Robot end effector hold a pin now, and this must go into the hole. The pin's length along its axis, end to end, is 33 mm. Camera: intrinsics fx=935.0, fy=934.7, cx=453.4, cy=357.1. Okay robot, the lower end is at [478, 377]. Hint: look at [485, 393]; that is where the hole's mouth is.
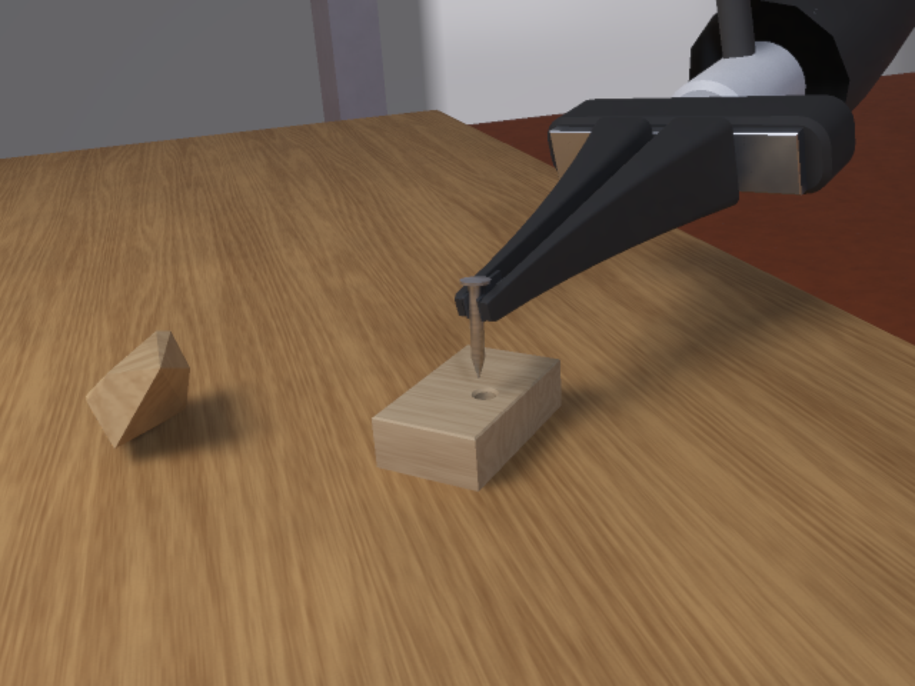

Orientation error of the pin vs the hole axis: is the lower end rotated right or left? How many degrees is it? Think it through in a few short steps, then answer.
Lower end at [478, 377]
30 mm back along its center line: [475, 288]
If it were straight, that would be at [473, 291]
The difference has a component of 2.2 px right
At about 3.16 px/mm, that's 2.2 / 3.16 = 0.7 mm
Its upper end leans asin(0.7 / 30) = 1° that way, so its lower end points left
Answer: Left, 1 degree
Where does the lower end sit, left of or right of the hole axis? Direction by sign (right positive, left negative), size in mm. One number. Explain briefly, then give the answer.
Lower end at [478, 377], hole at [485, 393]
Gap along the axis ≈ 6.9 mm
Pushed straight in, it lands at [480, 396]
Its miss has a component of 5.3 px left
Scale that way ≈ 3.02 px/mm
Offset = 5.3 / 3.02 = 1.8 mm
Answer: -1.8
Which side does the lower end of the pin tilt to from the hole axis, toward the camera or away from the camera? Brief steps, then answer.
If it were straight, the pin would be seen about 65° from end-on
It's seen about 72° from end-on
Its upper end leans 72 - 65 = 7° away from the camera, so its lower end points toward the camera
Answer: Toward
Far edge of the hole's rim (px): [484, 389]
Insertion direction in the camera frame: [0.07, 0.91, 0.40]
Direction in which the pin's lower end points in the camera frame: [0.04, 0.96, 0.29]
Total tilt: 7 degrees
